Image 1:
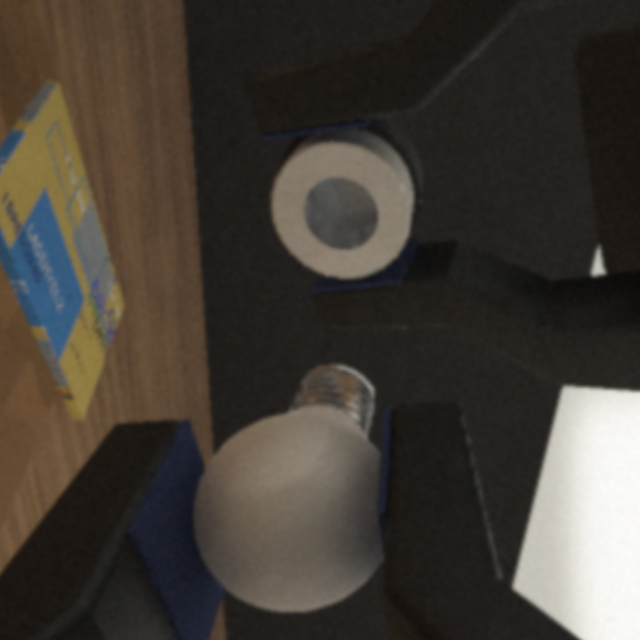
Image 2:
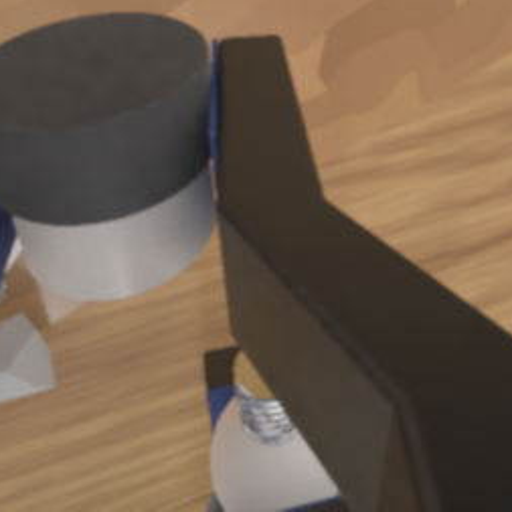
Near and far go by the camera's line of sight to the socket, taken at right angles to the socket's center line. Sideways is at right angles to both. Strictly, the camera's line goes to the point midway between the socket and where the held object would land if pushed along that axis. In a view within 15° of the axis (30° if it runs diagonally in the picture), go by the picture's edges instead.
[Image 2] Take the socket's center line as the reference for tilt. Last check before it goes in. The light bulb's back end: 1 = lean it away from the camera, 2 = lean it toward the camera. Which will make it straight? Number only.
2
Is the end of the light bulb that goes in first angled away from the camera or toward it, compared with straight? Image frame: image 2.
toward
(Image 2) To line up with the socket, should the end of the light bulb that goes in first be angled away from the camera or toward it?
away
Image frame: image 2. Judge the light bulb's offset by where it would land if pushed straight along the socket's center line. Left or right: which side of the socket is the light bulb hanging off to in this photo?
right
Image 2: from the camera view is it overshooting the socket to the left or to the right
to the right
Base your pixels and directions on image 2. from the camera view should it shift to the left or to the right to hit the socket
to the left
